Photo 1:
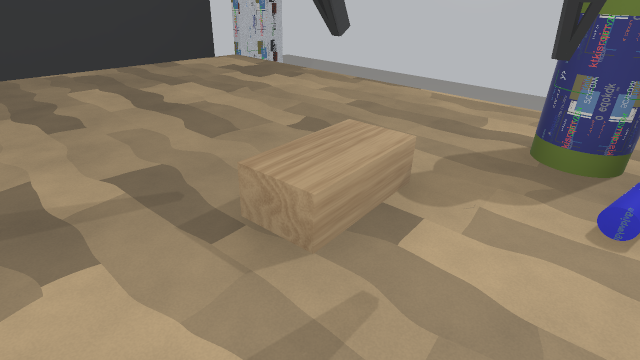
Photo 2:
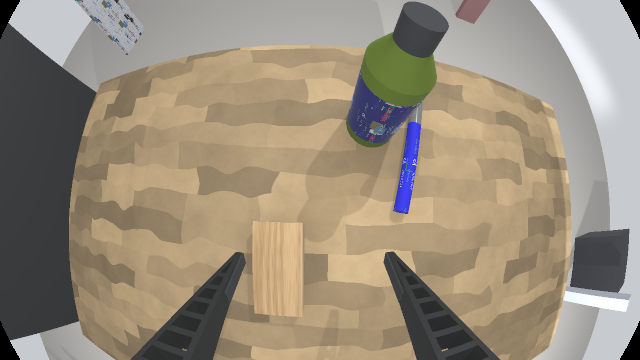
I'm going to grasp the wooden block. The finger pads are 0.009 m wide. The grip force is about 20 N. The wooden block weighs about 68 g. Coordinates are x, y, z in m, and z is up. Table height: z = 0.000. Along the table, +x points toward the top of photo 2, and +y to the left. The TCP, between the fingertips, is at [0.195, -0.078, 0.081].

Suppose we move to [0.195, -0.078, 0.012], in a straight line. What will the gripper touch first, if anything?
The wooden block
